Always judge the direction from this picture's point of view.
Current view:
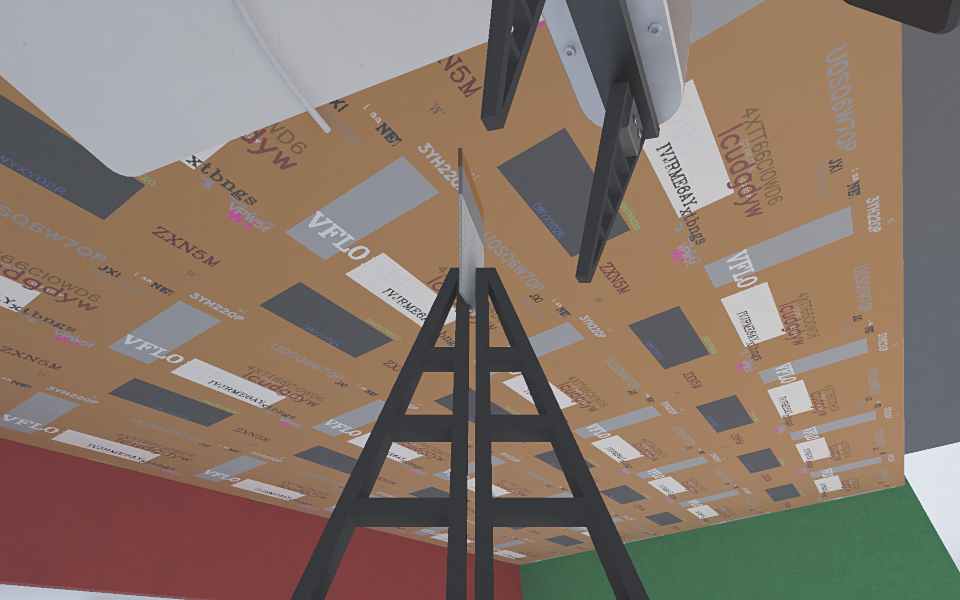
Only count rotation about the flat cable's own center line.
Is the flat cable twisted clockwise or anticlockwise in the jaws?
Anticlockwise
